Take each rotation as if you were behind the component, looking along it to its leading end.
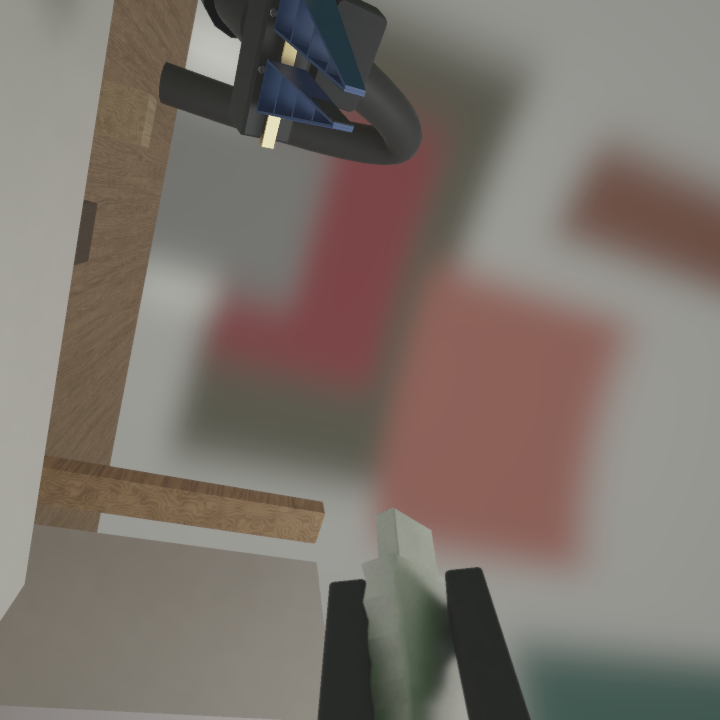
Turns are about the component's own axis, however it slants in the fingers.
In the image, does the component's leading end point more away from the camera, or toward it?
Away

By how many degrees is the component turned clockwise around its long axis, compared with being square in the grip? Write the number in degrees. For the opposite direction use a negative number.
-31.0

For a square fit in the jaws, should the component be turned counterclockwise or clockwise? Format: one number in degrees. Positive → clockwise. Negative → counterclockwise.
31.0
